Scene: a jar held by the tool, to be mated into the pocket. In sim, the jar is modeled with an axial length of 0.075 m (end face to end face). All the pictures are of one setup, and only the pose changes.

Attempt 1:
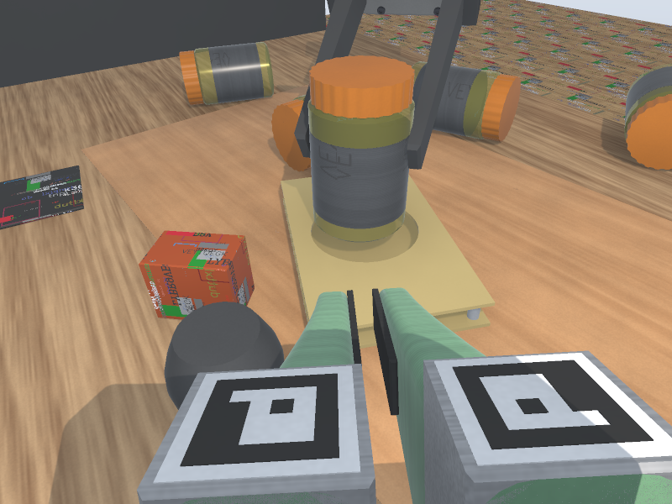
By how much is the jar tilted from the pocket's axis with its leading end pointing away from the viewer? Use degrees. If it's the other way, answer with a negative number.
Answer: 0
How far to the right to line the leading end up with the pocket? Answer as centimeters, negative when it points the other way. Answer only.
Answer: 0.28

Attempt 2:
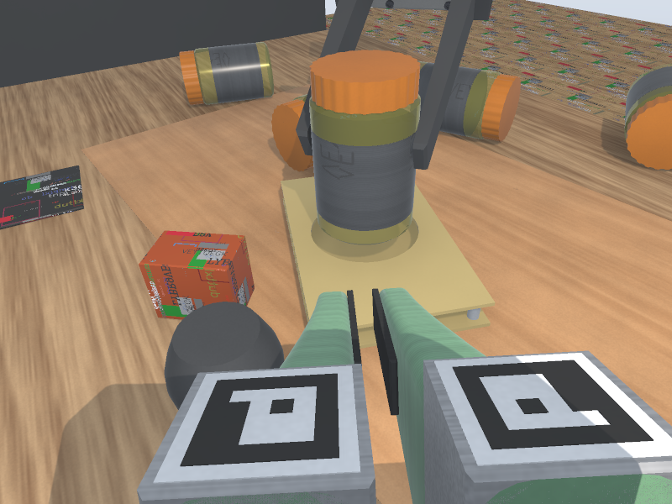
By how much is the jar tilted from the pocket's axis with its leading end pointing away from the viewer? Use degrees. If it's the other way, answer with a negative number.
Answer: 0
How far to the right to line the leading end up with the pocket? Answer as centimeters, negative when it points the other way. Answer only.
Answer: 0.00

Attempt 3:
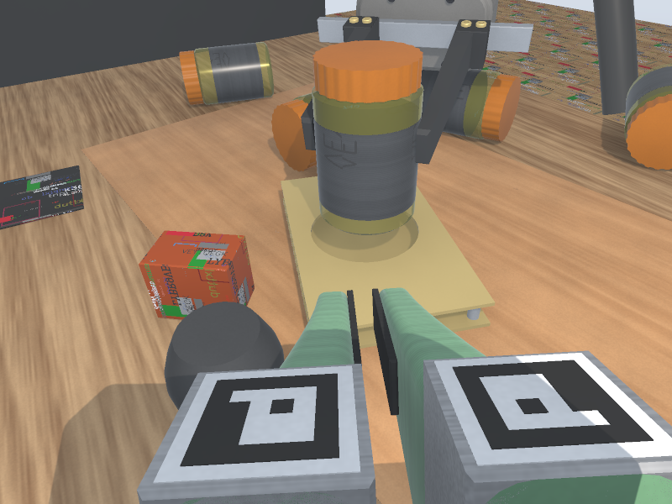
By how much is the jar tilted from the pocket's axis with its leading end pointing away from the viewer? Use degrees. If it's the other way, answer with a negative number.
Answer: 0
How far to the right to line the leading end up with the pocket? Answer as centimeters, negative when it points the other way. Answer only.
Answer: -0.12

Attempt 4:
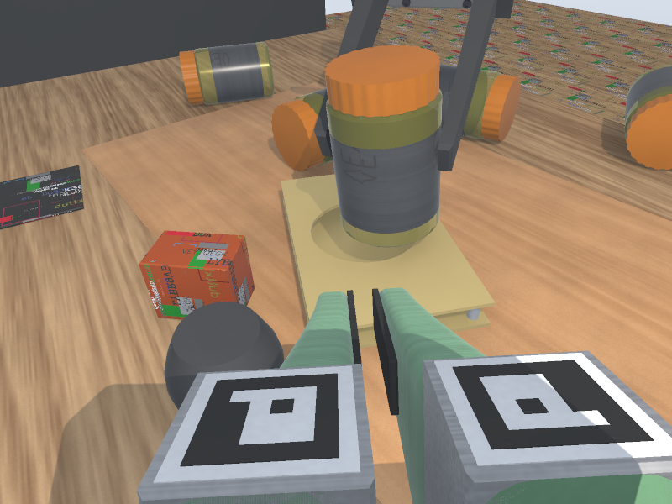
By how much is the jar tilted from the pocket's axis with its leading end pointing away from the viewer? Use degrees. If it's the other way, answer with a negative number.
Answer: 2
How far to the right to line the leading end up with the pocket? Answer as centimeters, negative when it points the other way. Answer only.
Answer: -1.24

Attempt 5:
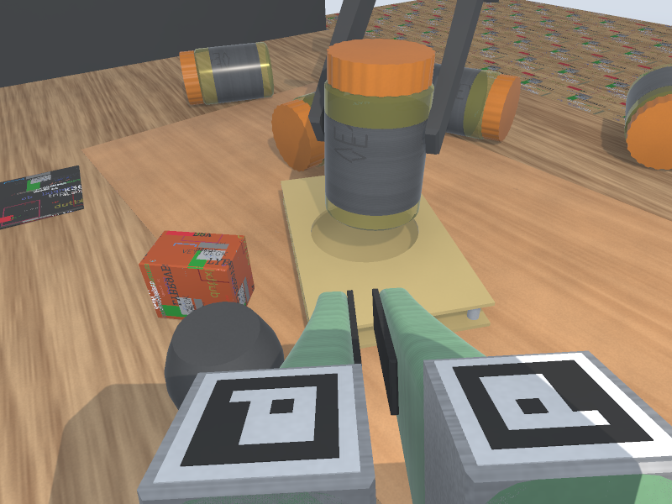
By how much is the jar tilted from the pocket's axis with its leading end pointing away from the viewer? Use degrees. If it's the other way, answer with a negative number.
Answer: -2
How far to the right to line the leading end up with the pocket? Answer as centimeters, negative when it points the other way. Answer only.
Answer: -0.37

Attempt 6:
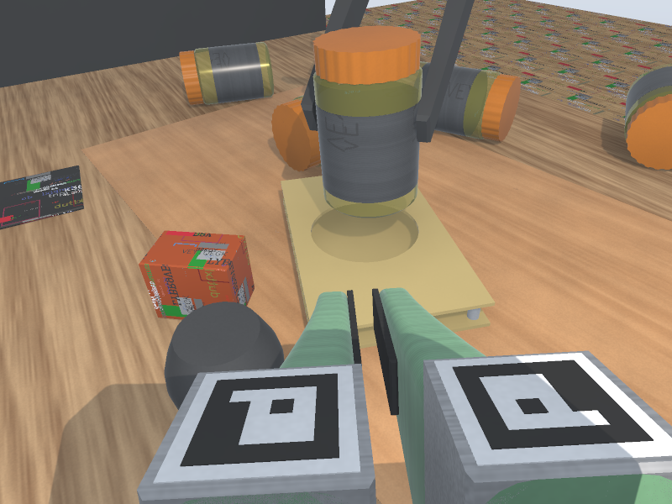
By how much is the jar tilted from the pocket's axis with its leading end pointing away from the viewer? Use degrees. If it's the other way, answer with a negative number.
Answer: 0
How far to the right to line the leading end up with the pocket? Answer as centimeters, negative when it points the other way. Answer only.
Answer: -0.29

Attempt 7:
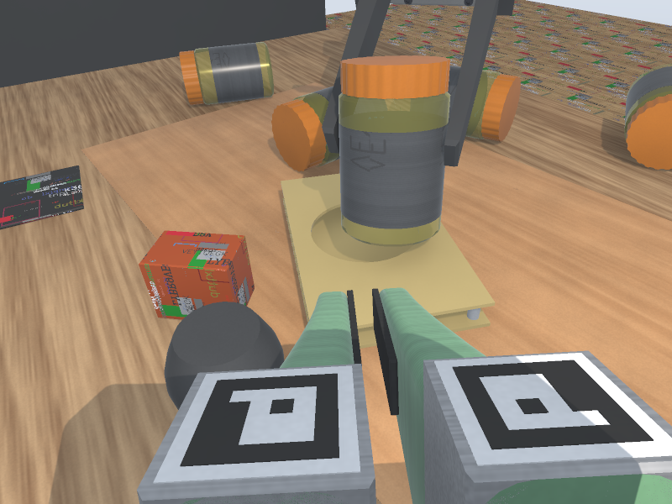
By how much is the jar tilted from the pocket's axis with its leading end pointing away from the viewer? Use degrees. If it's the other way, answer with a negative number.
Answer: -11
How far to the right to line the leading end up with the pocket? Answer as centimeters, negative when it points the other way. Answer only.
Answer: -1.26

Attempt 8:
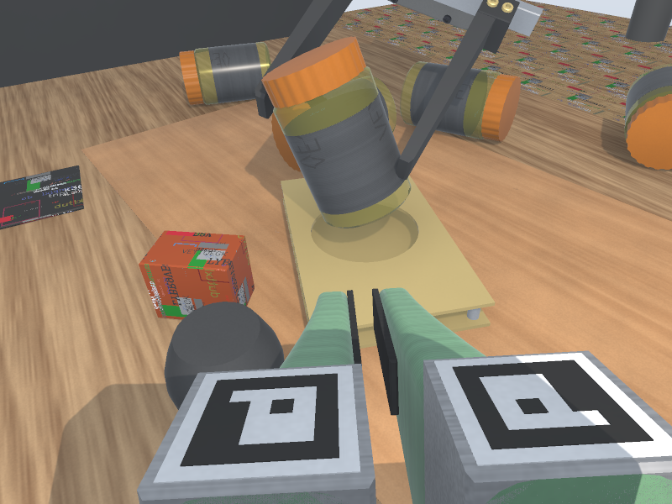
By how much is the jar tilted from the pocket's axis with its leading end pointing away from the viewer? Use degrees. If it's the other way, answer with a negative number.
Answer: -5
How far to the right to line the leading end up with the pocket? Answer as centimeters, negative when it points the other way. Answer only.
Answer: -0.15
